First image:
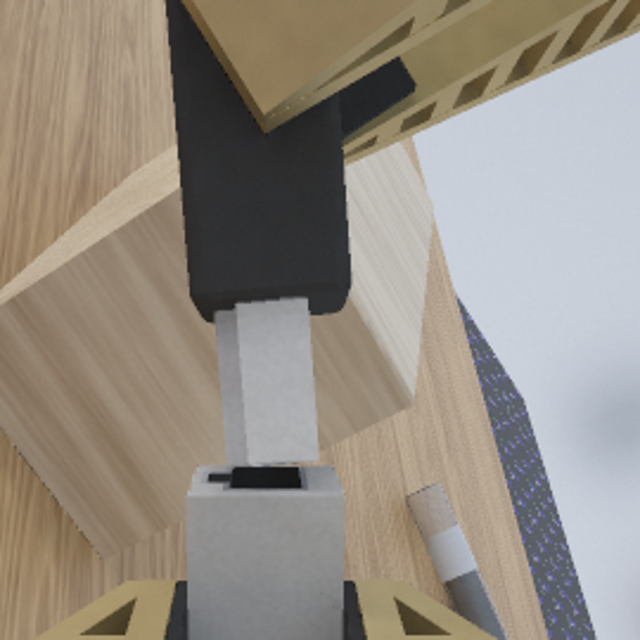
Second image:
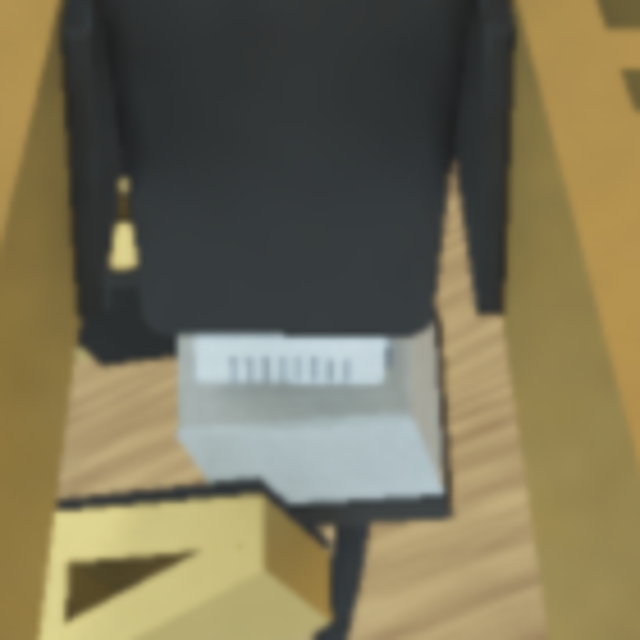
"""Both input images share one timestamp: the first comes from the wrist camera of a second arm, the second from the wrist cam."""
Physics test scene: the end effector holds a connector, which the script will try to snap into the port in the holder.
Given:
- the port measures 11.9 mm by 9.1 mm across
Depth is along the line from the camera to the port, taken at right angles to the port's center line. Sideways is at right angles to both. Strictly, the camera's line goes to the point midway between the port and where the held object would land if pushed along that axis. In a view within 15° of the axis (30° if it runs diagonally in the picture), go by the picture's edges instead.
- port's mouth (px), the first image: [265, 477]
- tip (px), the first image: [284, 463]
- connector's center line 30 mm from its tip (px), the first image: [260, 147]
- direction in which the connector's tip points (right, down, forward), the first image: [0.08, 0.99, 0.11]
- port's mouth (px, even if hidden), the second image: [291, 316]
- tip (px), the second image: [290, 335]
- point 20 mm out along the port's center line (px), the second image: [229, 190]
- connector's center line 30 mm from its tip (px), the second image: [287, 88]
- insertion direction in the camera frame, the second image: [0.20, 0.54, 0.82]
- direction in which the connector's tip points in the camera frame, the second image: [0.02, 0.62, 0.79]
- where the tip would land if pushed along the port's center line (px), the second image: [294, 343]
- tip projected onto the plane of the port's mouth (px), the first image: [284, 477]
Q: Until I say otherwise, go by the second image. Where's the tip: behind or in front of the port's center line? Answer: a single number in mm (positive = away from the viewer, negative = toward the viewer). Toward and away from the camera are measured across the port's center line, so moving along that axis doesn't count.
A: -1.7
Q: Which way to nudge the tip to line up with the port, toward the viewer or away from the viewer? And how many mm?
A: away, 1.7 mm
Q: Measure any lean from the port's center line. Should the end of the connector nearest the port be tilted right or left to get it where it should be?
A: right
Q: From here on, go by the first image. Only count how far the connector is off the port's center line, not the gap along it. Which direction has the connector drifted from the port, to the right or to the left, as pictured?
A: It has drifted to the right.
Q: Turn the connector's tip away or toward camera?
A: away
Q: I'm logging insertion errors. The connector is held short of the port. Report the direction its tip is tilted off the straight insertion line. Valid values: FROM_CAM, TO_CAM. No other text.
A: TO_CAM
